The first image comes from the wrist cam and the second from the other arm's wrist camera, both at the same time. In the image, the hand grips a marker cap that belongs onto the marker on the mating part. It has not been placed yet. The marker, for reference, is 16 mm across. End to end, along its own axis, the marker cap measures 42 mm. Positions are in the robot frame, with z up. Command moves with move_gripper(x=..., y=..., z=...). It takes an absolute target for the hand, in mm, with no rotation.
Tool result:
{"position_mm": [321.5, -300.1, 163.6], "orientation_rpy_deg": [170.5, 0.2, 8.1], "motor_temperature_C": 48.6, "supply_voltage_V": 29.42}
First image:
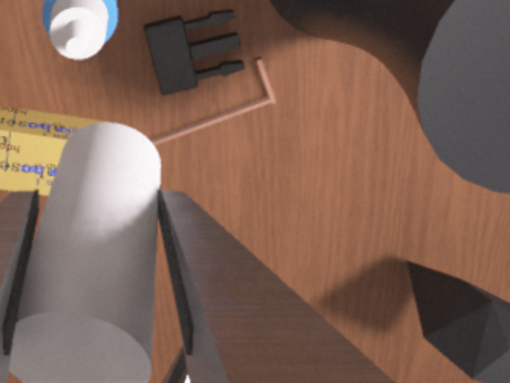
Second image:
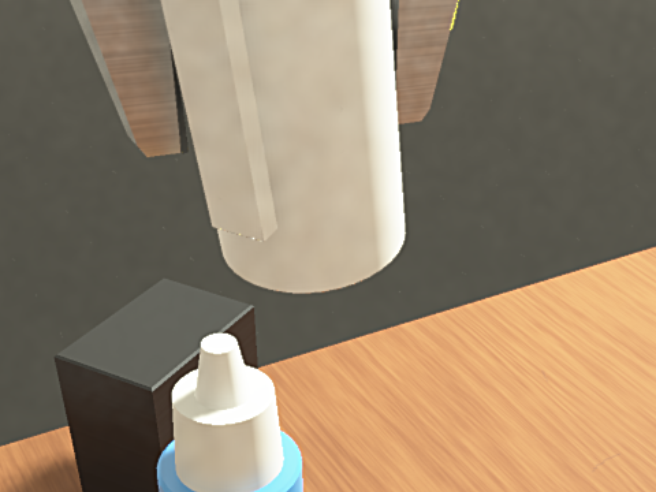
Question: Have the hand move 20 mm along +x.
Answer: move_gripper(x=341.5, y=-300.1, z=163.6)

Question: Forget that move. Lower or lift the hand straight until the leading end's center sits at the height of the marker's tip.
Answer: move_gripper(x=321.5, y=-300.1, z=140.3)
